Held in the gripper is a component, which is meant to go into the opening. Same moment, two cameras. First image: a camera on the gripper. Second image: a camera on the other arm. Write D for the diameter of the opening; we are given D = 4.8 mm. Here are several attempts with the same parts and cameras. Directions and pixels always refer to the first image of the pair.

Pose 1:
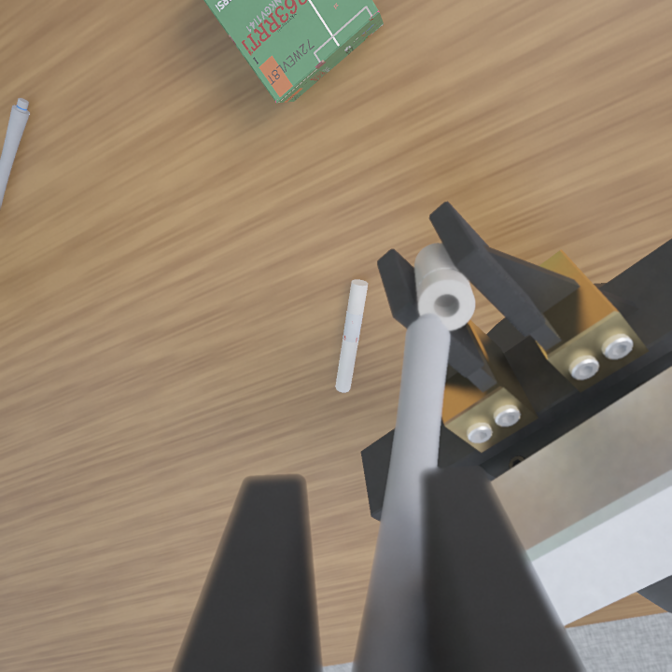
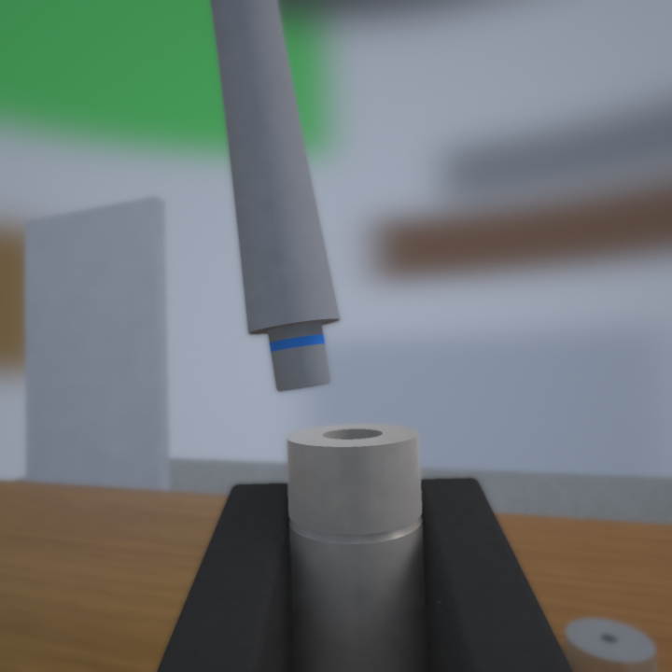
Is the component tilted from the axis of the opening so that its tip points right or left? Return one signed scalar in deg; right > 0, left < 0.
7
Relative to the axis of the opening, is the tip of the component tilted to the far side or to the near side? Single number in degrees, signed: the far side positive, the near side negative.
-2
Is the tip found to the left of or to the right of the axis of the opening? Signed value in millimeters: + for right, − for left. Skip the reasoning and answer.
-4
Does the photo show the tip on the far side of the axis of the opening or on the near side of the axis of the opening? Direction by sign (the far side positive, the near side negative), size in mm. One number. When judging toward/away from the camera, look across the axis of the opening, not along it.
1
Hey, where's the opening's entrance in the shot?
(446, 305)
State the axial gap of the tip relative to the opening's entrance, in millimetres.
4 mm

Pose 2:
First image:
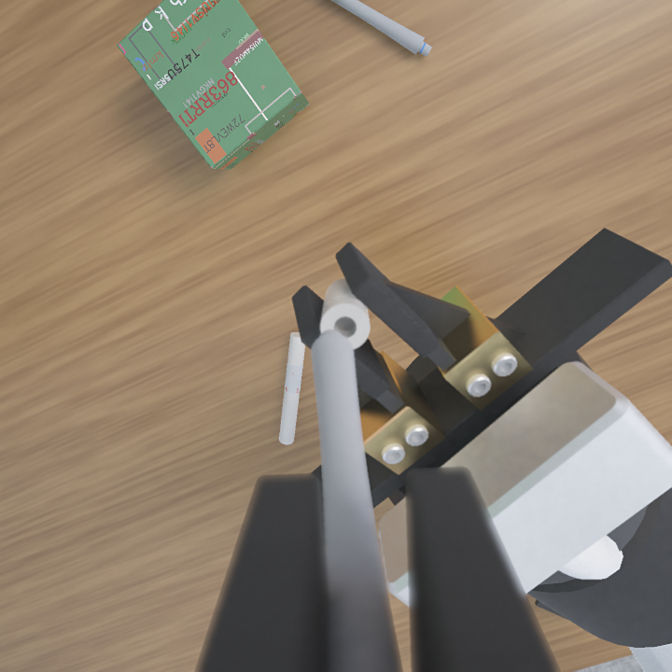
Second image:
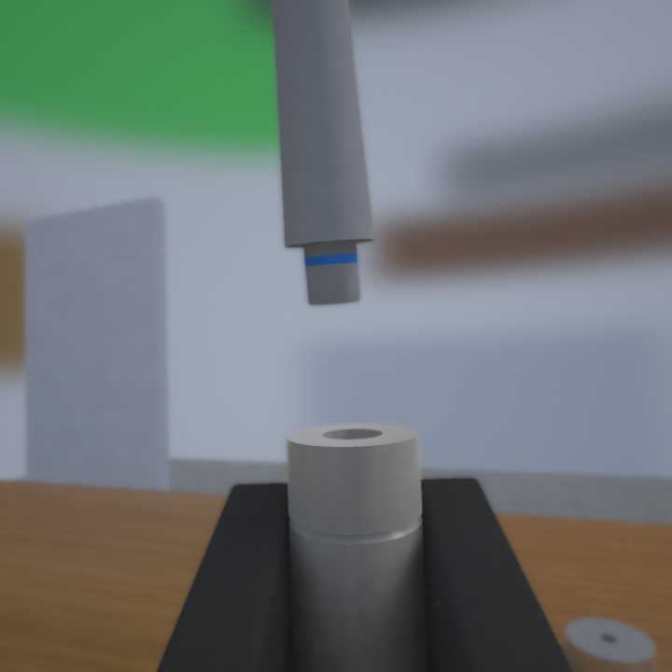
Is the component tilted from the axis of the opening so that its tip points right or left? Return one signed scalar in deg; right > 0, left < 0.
-5
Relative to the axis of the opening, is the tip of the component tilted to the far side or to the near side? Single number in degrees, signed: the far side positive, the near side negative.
-8
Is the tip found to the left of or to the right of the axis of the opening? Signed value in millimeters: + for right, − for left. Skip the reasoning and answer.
-3
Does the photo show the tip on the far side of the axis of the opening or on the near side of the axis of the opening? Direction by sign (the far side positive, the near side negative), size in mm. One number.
-1
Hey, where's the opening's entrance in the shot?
(345, 327)
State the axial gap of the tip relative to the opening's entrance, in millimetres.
11 mm

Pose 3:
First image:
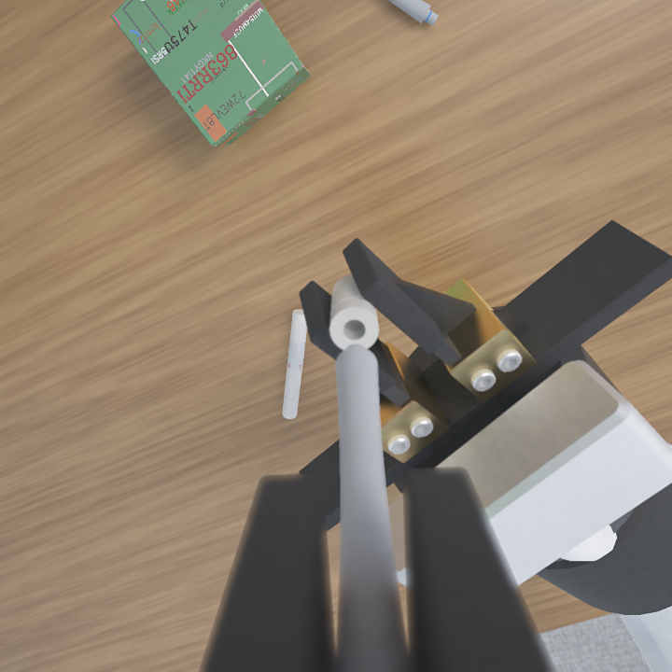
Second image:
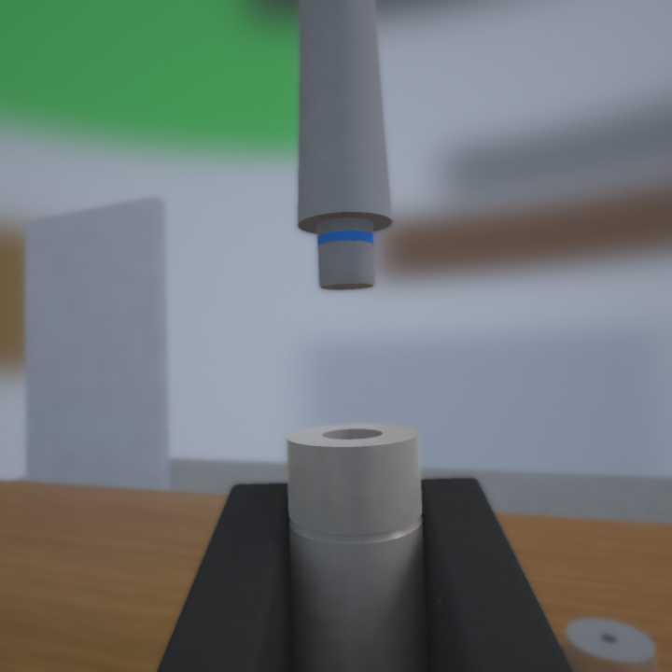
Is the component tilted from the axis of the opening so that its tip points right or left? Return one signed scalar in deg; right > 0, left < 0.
0
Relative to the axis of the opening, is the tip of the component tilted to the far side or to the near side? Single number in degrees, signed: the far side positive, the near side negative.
0
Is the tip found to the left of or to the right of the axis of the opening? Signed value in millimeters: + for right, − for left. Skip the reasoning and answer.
0
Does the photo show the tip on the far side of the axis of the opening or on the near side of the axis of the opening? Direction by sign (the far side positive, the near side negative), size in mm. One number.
0
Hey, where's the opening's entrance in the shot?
(354, 329)
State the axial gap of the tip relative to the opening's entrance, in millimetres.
12 mm

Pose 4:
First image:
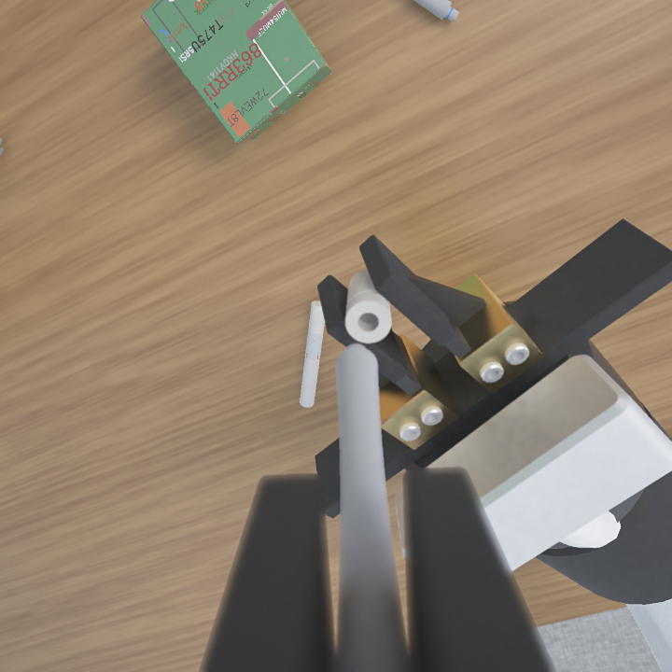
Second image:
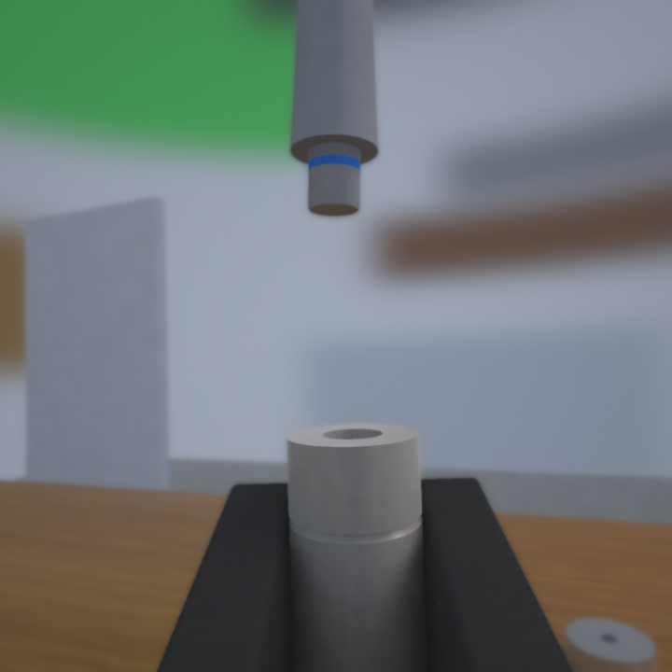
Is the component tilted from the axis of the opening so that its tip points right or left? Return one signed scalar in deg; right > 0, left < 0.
-2
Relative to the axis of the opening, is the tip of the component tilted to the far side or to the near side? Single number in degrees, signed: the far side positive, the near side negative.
1
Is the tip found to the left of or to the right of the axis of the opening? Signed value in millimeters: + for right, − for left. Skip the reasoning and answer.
-3
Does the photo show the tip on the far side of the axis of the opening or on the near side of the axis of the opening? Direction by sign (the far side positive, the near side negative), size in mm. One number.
-1
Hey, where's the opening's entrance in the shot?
(368, 322)
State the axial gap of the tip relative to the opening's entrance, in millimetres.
19 mm

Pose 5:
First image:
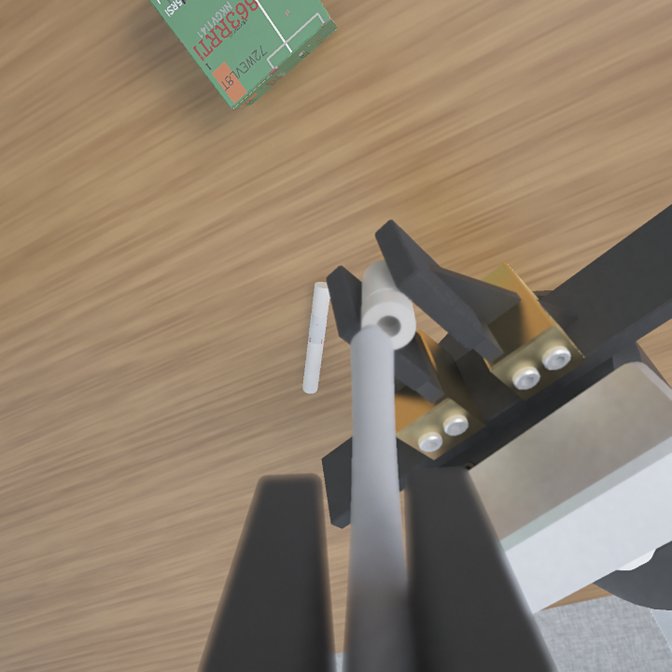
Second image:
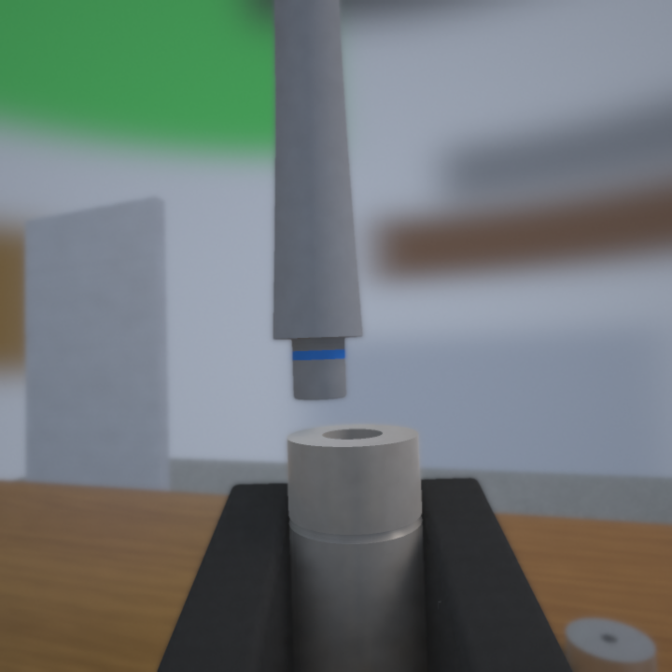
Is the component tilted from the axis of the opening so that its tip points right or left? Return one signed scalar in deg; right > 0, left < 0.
0
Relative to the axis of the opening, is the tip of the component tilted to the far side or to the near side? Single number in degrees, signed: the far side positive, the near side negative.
0
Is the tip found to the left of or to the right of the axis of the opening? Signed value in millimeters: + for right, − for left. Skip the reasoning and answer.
-3
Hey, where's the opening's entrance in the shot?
(388, 326)
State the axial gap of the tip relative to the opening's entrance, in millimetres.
3 mm
